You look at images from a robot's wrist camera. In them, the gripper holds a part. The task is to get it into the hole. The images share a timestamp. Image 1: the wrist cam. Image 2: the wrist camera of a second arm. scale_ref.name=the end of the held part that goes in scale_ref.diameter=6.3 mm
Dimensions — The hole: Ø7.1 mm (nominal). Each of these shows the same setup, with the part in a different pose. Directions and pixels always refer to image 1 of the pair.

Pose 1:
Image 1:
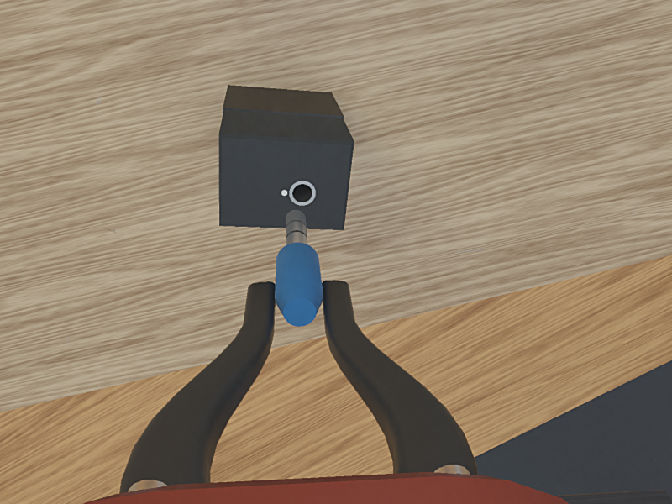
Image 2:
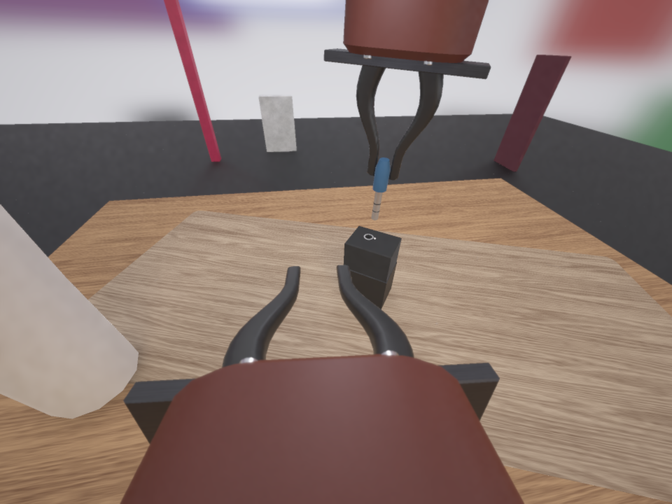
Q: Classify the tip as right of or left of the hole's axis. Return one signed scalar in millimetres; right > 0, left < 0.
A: -3.6

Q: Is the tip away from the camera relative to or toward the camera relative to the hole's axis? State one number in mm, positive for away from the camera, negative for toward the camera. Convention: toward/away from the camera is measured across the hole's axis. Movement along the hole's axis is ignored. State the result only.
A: -1.2

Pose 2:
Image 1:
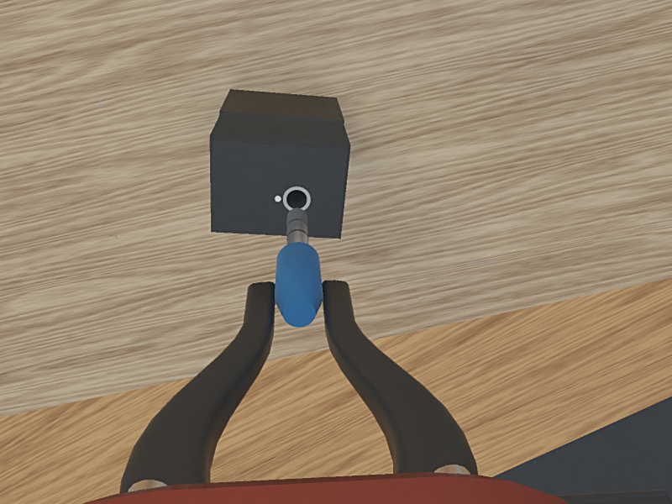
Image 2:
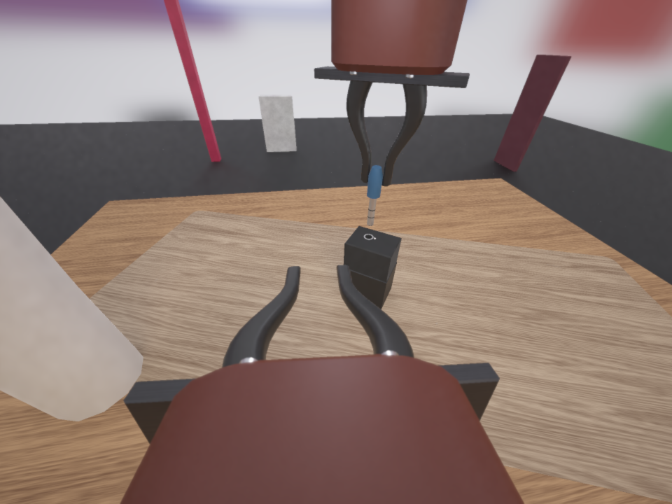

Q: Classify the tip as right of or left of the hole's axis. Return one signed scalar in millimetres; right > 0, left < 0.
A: 0.0

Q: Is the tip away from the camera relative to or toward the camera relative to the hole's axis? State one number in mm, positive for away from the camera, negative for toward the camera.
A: 0.0

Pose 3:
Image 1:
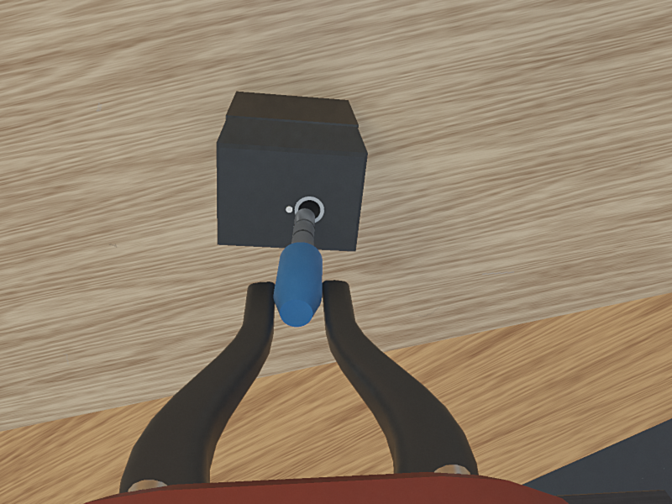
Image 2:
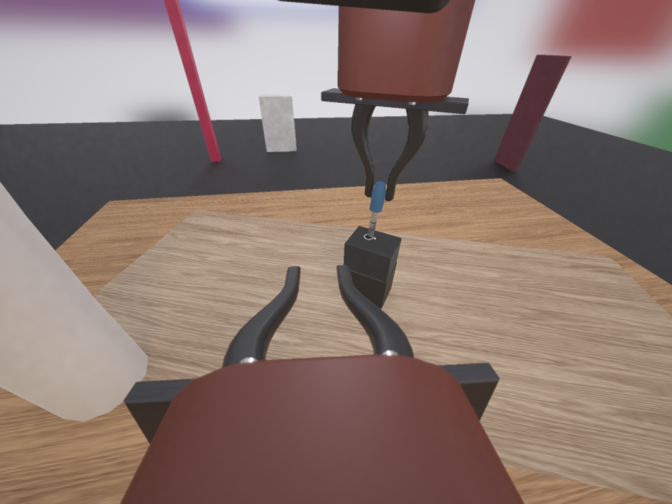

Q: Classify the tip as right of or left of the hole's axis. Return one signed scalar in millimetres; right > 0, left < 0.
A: -1.5

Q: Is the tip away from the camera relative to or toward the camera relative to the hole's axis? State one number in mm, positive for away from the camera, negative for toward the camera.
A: +1.9

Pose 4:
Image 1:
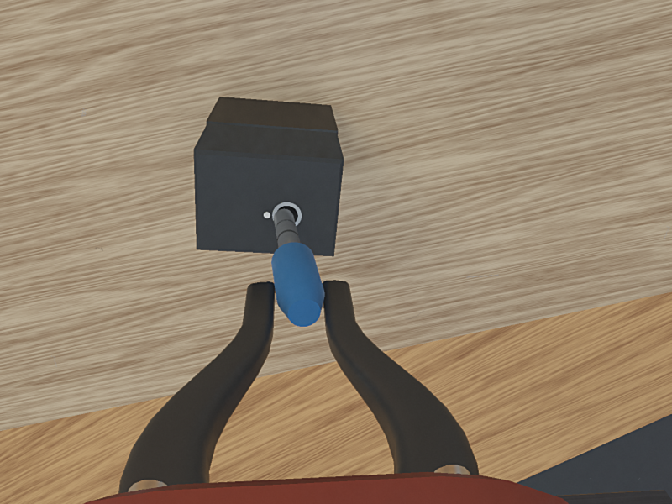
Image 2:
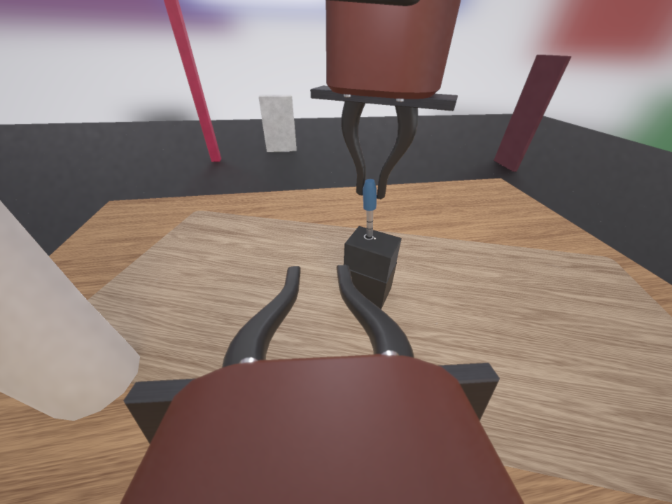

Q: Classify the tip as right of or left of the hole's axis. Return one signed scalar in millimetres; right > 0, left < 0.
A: -1.1

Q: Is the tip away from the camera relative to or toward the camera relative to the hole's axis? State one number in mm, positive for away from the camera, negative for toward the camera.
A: -0.4

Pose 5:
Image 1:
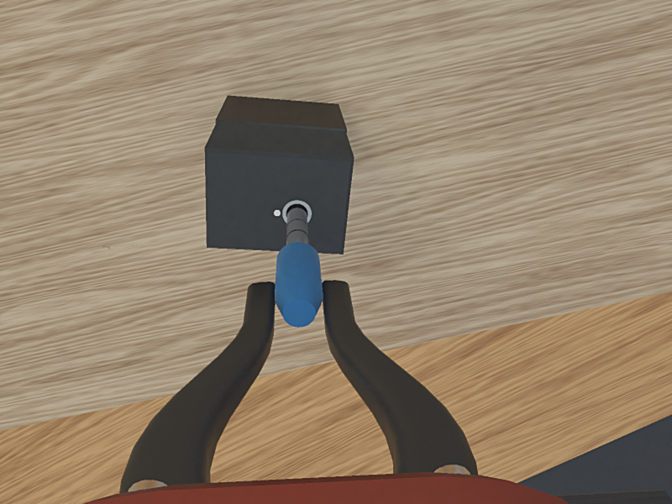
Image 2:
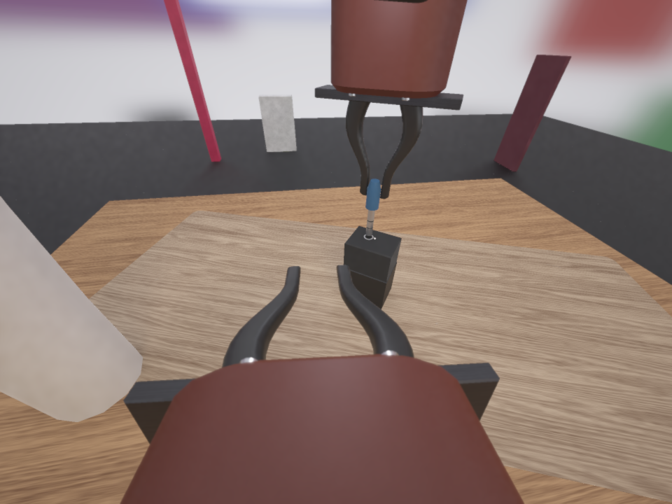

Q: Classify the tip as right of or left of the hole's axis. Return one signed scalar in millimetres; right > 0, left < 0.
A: 0.0

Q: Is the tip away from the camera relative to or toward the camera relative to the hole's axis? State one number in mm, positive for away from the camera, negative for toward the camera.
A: -0.3

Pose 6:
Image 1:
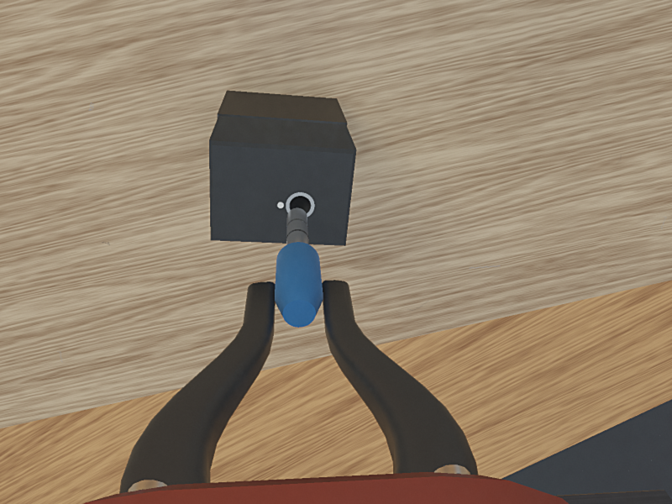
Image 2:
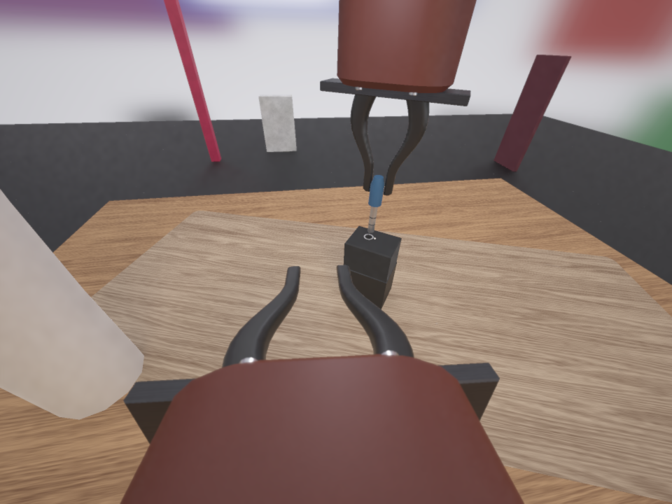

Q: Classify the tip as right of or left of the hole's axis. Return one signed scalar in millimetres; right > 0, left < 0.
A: -1.2

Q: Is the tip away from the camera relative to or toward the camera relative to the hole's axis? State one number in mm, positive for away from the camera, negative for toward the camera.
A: +1.0
